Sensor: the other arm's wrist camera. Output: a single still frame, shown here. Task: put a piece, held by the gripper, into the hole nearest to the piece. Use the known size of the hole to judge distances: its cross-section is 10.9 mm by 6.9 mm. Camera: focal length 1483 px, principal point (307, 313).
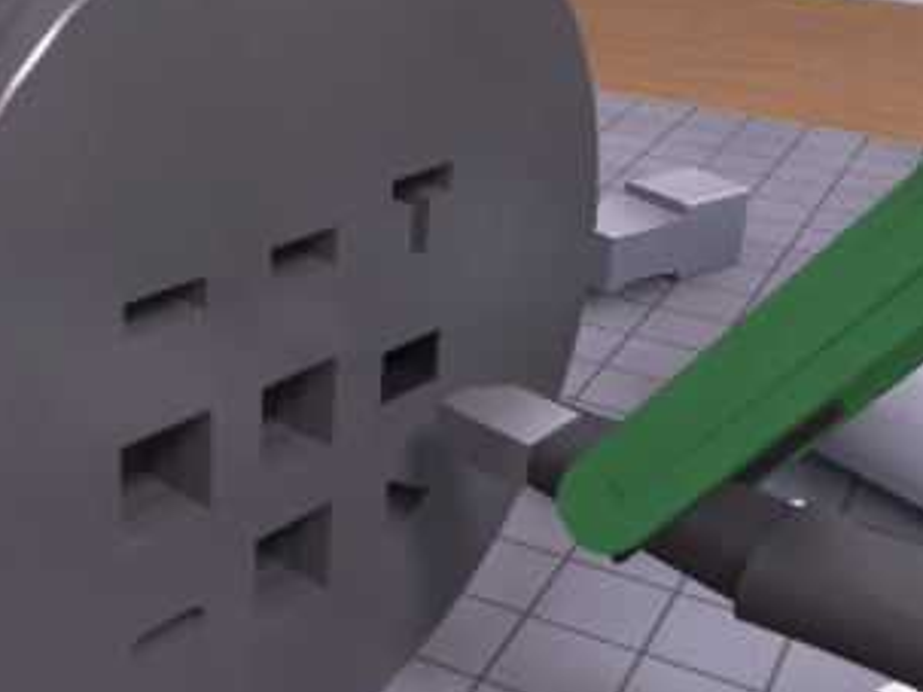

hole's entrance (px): (410, 366)
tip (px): (450, 404)
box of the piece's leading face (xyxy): [437, 387, 463, 422]
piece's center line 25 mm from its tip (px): (622, 486)
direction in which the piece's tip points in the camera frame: [-0.73, -0.34, 0.59]
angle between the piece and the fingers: 59 deg
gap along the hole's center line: 0.8 cm
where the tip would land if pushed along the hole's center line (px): (399, 382)
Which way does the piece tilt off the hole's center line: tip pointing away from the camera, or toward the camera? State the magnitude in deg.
2 deg toward
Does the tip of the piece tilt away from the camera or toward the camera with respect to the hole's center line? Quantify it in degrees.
2 deg toward
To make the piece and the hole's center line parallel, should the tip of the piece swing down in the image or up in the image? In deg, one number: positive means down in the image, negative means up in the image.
2
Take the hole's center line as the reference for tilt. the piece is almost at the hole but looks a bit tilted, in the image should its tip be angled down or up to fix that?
its tip should be angled down.
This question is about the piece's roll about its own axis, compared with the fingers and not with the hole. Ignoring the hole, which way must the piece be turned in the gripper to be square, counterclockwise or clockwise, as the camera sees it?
It must be turned clockwise in the gripper.
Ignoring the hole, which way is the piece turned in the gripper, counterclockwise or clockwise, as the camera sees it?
It's turned counterclockwise in the gripper.
